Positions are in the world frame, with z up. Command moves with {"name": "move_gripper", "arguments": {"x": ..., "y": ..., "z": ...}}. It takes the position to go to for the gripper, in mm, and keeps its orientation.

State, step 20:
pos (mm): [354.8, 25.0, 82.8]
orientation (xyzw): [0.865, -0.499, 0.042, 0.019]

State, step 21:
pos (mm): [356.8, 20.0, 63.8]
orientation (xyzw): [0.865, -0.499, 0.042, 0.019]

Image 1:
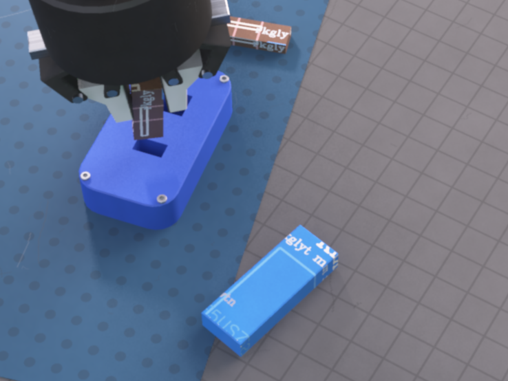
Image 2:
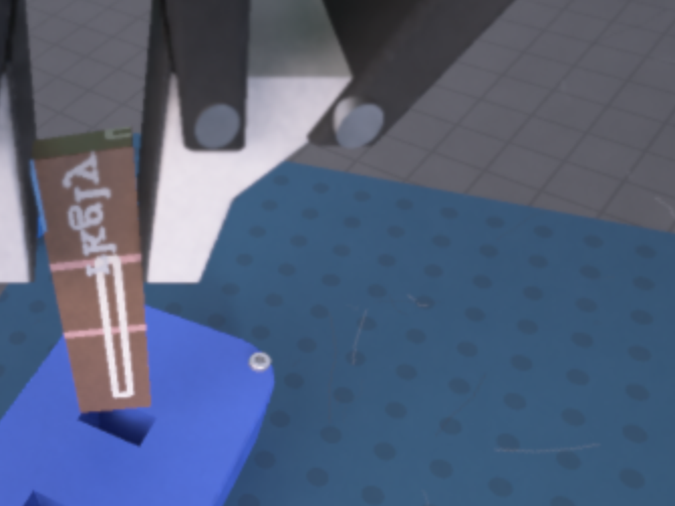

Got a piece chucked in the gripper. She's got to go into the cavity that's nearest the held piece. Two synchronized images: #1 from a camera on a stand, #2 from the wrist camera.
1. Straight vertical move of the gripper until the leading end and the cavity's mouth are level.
{"name": "move_gripper", "arguments": {"x": 356.8, "y": 20.0, "z": 54.0}}
